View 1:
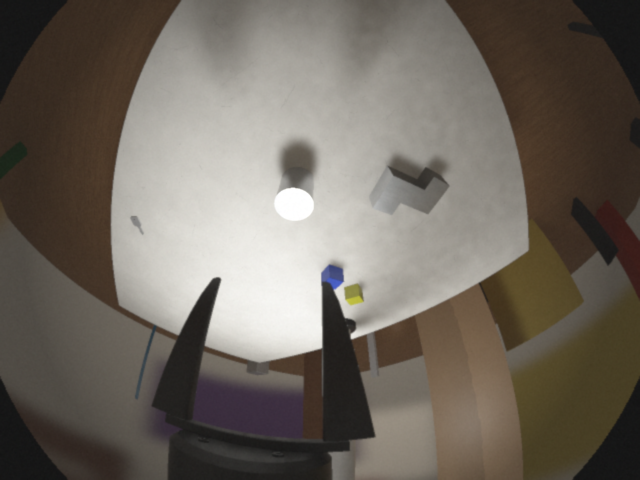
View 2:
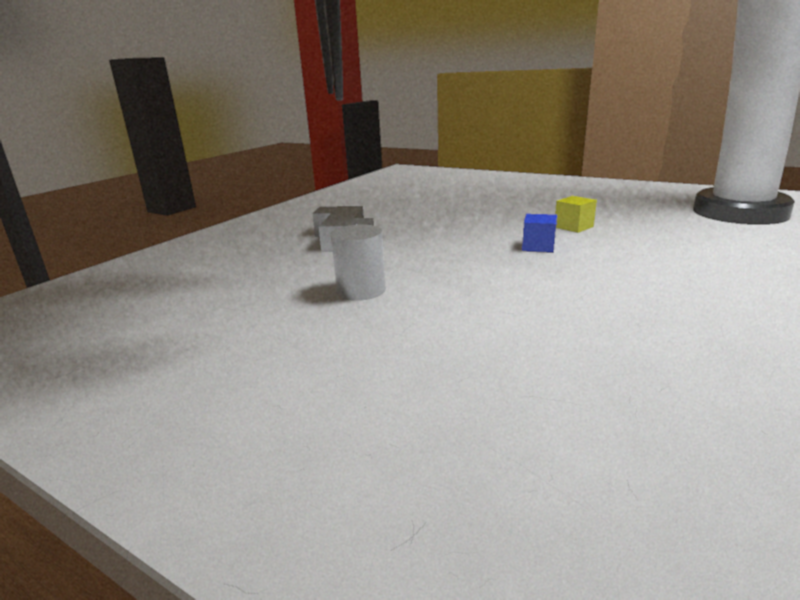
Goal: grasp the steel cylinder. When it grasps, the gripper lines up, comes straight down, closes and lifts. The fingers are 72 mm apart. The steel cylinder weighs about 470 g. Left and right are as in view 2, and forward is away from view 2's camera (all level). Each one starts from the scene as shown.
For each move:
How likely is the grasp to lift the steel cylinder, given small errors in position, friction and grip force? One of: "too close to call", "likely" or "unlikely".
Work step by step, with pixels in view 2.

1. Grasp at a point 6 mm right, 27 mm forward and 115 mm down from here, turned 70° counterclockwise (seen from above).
Open fingertips: (317, 246) and (404, 247)
Their height above the table: 31 mm
Way in: clear.
The fingers overlap it by 18 mm from their tips.
They only catch its edge, so the first finger pushes it aside.
Answer: unlikely

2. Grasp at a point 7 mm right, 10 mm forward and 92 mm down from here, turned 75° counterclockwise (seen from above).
Open fingertips: (310, 226) and (404, 224)
Their height above the table: 54 mm
Way in: clear.
Between the pads: nothing. They close 6 mm short of it.
Answer: unlikely

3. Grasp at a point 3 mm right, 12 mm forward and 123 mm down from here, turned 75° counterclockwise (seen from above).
Open fingertips: (311, 262) and (401, 261)
Their height above the table: 24 mm
Way in: clear.
The fingers overlap it by 25 mm from their tips.
Width at the pads: 39 mm
Once gripped, the pads press on it head-on.
Weight: about 470 g
Center of mass: (358, 261), 2 mm horizontally from the middle of where it's gripped
The pads can hold that.
Answer: likely

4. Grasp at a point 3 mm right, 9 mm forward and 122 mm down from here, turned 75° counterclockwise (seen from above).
Open fingertips: (310, 263) and (401, 262)
Their height above the table: 24 mm
Way in: clear.
The fingers overlap it by 25 mm from their tips.
Width at the pads: 39 mm
Once gripped, the pads press on it head-on.
Weight: about 470 g
Center of mass: (358, 261), 1 mm horizontally from the middle of where it's gripped
The pads can hold that.
Answer: likely

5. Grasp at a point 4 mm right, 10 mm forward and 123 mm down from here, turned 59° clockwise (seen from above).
Open fingertips: (318, 276) and (391, 251)
Their height above the table: 24 mm
Way in: clear.
The fingers overlap it by 25 mm from their tips.
Width at the pads: 39 mm
Once gripped, the pads press on it head-on.
Weight: about 470 g
Center of mass: (358, 261), 1 mm horizontally from the middle of where it's gripped
The pads can hold that.
Answer: likely

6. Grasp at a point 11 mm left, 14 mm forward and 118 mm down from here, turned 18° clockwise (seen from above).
Open fingertips: (325, 272) and (346, 241)
Their height above the table: 29 mm
Way in: clear.
The fingers overlap it by 20 mm from their tips.
They meet a corner or a slope.
That's too steep for friction to hold.
Answer: unlikely

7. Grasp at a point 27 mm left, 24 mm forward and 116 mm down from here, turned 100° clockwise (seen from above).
Open fingertips: (275, 251) and (364, 247)
Their height above the table: 31 mm
Way in: a finger hits the steel cylinder at (362, 227).
Answer: unlikely

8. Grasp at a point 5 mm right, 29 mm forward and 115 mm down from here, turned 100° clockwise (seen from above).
Open fingertips: (314, 248) and (403, 244)
Their height above the table: 31 mm
Way in: clear.
The fingers overlap it by 18 mm from their tips.
They meet a corner or a slope.
That's too steep for friction to hold.
Answer: unlikely
